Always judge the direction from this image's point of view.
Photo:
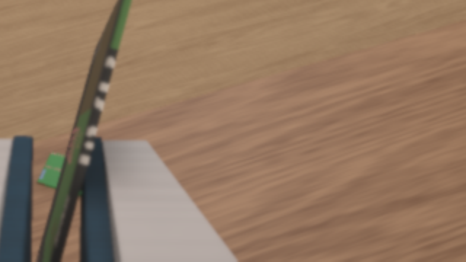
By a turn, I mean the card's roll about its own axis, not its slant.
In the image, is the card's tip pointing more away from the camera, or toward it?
Away
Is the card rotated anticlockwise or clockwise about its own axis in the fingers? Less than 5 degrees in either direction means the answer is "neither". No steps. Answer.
Clockwise
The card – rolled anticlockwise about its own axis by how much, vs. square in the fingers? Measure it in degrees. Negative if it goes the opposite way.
-16
